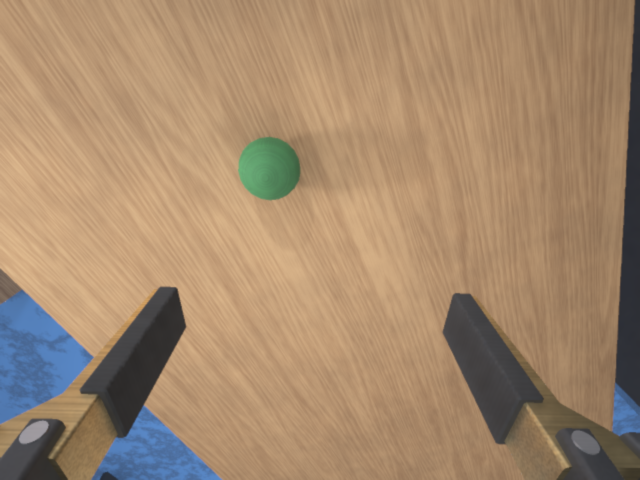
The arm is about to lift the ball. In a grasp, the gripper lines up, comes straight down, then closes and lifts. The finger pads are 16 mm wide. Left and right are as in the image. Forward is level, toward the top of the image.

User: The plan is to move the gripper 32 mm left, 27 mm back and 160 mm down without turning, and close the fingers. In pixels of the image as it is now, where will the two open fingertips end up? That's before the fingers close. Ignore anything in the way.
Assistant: (225, 211) and (337, 214)

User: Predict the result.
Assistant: The fingers miss it, and close on air.

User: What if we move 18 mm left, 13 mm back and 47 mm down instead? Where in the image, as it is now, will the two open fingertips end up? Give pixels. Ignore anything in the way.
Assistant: (189, 269) and (375, 273)

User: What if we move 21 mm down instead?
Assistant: (202, 275) and (429, 280)

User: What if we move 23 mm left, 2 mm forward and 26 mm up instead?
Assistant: (69, 359) and (403, 366)

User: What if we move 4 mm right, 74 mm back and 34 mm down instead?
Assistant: (240, 369) and (409, 372)
